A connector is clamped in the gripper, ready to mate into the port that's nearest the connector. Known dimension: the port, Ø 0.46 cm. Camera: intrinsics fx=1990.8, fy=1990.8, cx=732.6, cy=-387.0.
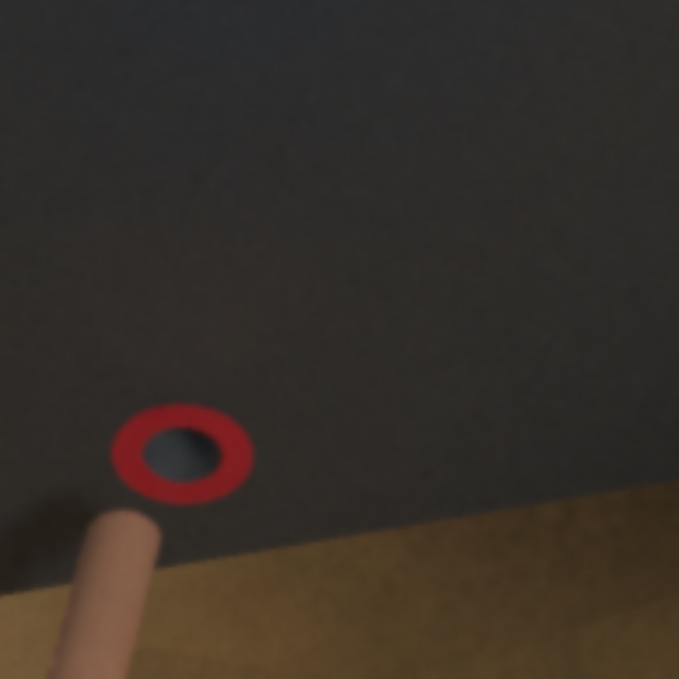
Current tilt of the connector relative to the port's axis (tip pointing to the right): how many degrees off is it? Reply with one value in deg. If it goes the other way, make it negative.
1.7

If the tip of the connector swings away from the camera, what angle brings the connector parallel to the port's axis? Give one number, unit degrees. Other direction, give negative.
1.4

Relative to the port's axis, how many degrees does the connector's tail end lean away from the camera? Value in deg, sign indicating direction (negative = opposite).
1.4

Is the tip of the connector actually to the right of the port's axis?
no

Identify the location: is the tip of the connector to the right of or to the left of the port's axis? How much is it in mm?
2.2 mm left
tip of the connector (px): (126, 526)
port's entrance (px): (182, 454)
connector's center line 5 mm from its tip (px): (105, 606)
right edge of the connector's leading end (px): (151, 530)
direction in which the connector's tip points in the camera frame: [-0.04, -0.45, 0.89]
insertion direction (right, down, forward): [-0.07, -0.44, 0.89]
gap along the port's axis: 4.7 mm
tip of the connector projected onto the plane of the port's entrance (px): (142, 458)
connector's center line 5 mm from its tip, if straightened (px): (108, 605)
